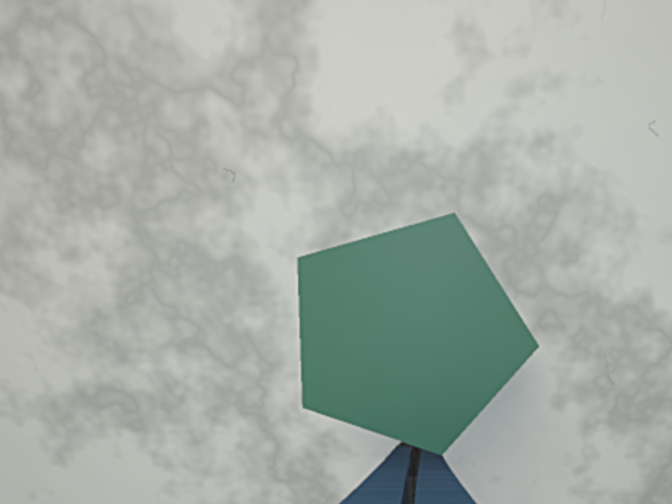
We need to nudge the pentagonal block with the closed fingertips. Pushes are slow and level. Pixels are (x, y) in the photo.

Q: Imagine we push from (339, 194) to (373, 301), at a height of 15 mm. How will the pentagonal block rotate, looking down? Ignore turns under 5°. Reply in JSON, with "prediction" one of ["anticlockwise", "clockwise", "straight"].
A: {"prediction": "anticlockwise"}
